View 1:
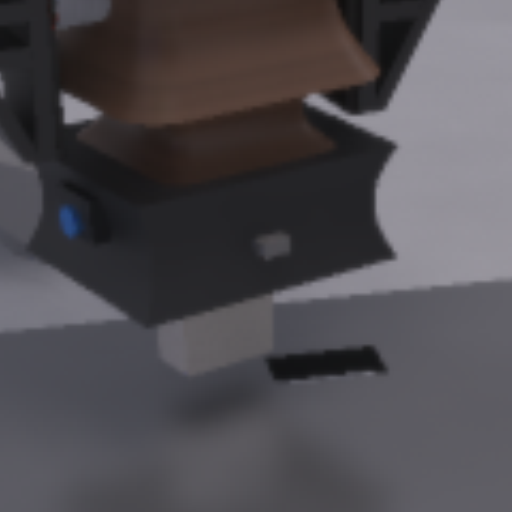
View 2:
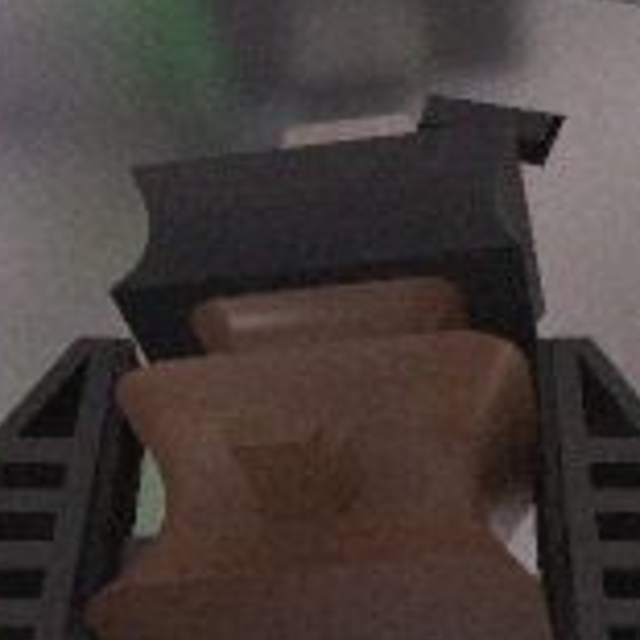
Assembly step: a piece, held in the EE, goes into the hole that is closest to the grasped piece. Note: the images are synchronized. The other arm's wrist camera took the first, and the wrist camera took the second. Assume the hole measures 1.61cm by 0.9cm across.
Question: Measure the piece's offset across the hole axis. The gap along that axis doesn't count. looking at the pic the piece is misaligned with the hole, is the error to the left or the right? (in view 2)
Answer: to the left

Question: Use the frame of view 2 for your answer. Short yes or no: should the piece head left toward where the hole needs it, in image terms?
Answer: No

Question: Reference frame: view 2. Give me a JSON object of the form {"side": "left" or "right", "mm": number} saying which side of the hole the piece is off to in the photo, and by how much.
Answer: {"side": "left", "mm": 15.5}

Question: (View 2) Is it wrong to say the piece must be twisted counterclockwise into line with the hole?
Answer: Yes

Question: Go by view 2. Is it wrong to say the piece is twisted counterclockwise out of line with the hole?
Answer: No

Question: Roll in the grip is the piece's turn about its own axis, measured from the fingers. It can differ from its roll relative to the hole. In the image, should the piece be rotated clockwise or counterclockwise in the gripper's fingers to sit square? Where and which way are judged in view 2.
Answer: clockwise

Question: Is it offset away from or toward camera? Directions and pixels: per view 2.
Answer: Toward
